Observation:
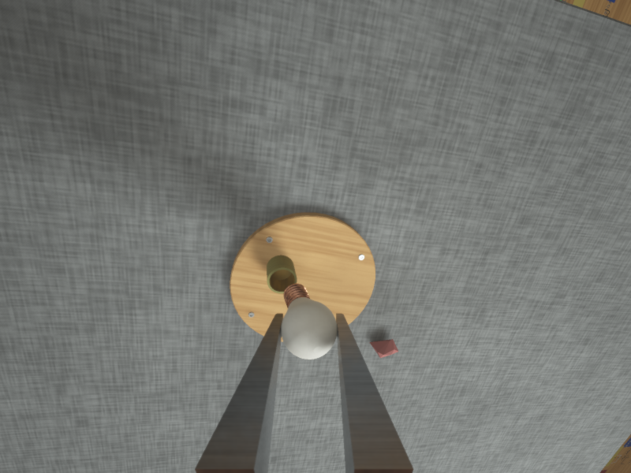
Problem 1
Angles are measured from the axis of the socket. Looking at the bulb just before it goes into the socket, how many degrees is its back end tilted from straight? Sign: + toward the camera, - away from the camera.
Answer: -4°
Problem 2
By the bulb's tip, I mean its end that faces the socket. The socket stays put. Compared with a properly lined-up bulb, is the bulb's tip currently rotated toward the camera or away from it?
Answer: The tip is rotated 4° toward the camera.
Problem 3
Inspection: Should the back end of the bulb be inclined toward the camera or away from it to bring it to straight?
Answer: The back end should be inclined 4° toward the camera.
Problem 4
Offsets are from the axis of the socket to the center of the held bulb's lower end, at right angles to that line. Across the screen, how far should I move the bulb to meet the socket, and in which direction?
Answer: 6 mm to the left
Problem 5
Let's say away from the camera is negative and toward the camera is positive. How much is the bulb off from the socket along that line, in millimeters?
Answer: -5 mm
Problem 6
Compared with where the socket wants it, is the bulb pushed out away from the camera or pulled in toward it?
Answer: Pushed out
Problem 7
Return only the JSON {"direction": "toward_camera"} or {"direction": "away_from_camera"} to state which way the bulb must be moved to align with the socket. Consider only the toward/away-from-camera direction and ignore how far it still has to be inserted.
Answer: {"direction": "toward_camera"}
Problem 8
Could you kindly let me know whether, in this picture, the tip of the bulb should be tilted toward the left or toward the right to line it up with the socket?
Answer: The tip should be tilted toward the right.
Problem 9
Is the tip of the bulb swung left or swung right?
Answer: It's swung left.
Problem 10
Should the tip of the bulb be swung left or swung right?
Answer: It should be swung right.
